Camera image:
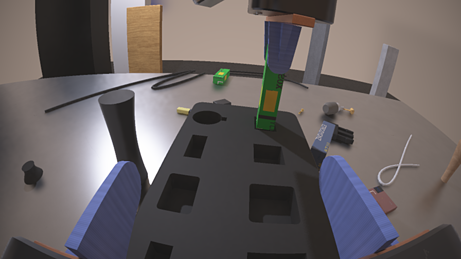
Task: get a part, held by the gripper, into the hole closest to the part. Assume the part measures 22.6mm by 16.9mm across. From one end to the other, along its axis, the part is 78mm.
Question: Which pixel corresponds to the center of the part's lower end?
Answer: [264, 123]
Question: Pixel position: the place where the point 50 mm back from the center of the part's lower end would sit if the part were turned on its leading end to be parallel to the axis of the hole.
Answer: [273, 76]
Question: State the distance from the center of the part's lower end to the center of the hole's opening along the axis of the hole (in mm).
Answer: 0.2 mm
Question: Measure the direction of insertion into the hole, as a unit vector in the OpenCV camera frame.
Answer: [-0.08, 0.85, 0.51]
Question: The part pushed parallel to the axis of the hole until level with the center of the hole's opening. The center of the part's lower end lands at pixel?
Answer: [264, 123]
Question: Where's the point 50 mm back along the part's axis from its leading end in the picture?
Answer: [273, 76]
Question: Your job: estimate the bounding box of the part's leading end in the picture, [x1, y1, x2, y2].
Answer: [256, 117, 273, 130]
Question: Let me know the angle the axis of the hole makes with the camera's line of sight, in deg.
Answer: 62.1°
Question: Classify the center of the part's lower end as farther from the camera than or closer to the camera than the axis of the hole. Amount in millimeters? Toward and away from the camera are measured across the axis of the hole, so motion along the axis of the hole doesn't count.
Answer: closer, 0.7 mm
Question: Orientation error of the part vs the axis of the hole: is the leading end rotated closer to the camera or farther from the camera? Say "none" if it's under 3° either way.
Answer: none
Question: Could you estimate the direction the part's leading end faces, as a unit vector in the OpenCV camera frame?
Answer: [-0.08, 0.85, 0.51]
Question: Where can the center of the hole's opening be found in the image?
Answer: [264, 123]
